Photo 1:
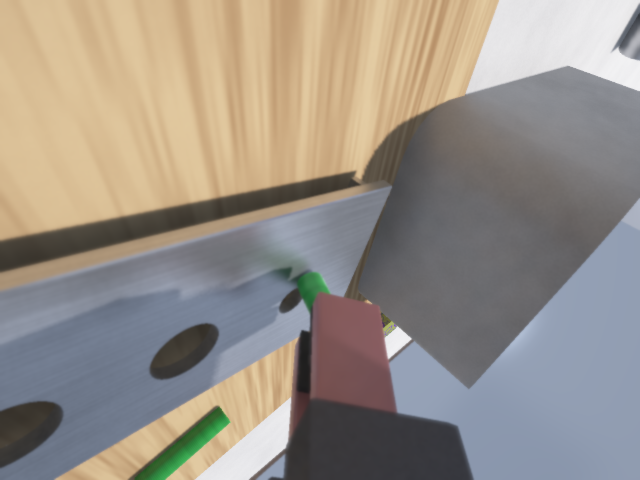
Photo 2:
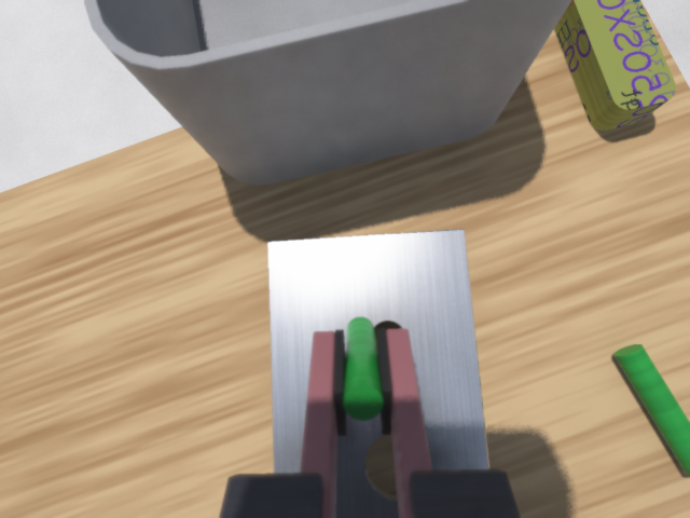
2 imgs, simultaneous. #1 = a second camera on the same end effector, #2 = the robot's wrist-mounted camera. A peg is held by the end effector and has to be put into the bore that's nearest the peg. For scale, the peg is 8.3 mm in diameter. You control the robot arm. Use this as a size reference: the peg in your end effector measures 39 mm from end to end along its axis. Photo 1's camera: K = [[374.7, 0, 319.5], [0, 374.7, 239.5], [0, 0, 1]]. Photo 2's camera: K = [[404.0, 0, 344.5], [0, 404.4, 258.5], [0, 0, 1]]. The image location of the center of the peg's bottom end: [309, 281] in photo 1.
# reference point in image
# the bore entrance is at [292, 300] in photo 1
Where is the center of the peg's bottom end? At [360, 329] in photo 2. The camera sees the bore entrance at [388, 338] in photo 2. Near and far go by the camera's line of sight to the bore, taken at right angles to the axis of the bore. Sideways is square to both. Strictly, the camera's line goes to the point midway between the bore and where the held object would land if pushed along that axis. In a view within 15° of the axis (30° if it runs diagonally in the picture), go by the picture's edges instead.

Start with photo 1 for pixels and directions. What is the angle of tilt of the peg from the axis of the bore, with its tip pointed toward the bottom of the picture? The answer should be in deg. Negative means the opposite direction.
-17
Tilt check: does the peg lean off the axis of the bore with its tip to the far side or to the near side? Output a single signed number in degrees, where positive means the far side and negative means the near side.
15
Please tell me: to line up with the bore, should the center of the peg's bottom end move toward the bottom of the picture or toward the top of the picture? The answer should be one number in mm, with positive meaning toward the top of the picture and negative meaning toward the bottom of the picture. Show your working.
Tip at [309, 281], bore at [292, 300]
Gap along the axis ≈ 1.7 mm
Pushed straight in, it lands at [306, 278]
Its miss has a component of 25.2 px toward the top of the picture
Scale that way ≈ 3.21 px/mm
Offset = 25.2 / 3.21 = 7.9 mm
So: -7.9
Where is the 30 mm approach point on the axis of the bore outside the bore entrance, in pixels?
[360, 369]
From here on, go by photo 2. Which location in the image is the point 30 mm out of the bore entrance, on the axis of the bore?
[394, 343]
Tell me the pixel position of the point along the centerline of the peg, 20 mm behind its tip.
[361, 361]
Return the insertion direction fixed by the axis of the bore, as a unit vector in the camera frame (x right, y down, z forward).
[0.06, 0.16, 0.99]
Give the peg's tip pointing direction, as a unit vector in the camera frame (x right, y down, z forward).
[0.02, -0.23, 0.97]
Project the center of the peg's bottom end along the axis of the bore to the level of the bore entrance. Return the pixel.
[360, 329]
